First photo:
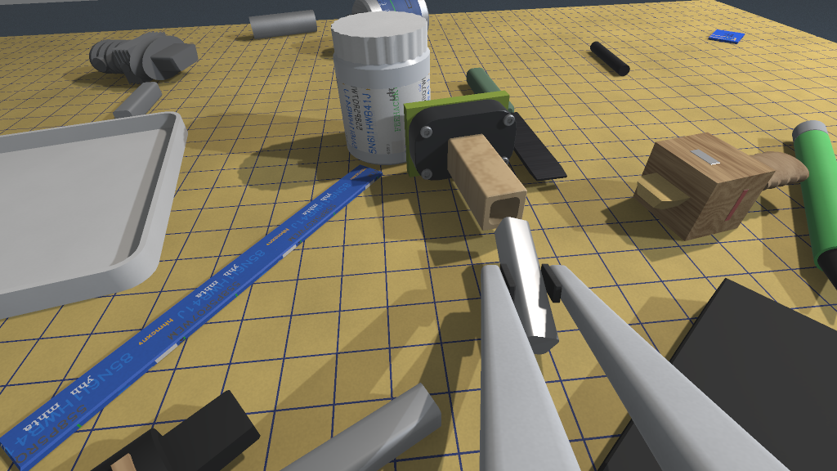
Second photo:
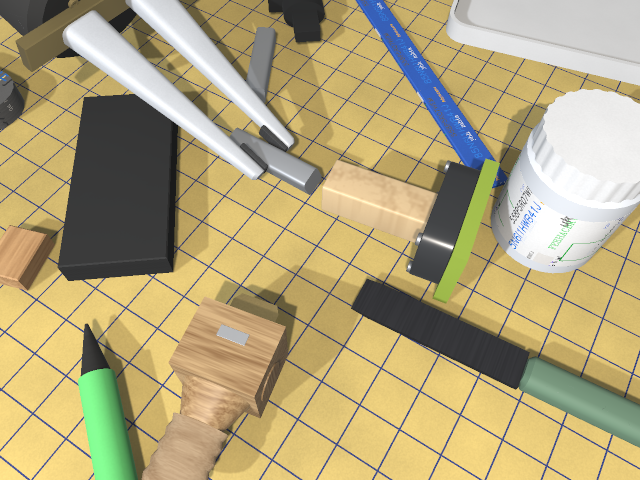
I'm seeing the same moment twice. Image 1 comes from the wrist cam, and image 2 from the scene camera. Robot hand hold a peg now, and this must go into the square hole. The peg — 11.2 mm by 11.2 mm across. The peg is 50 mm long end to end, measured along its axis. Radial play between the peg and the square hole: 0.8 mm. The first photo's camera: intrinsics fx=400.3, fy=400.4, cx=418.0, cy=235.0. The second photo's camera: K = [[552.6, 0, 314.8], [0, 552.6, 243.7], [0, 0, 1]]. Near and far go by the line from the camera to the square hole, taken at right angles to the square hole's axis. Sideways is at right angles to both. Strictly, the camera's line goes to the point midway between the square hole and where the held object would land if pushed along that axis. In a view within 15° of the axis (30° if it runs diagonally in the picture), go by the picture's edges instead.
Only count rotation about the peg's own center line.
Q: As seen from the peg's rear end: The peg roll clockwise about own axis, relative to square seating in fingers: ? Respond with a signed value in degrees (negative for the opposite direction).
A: 18
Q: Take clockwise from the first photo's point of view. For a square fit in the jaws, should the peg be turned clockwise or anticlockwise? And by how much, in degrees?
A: Anticlockwise, 18°
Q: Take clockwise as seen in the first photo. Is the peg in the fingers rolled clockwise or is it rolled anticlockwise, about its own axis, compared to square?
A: Clockwise
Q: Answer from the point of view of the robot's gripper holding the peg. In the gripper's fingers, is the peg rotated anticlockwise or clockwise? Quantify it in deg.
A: Clockwise, 18°
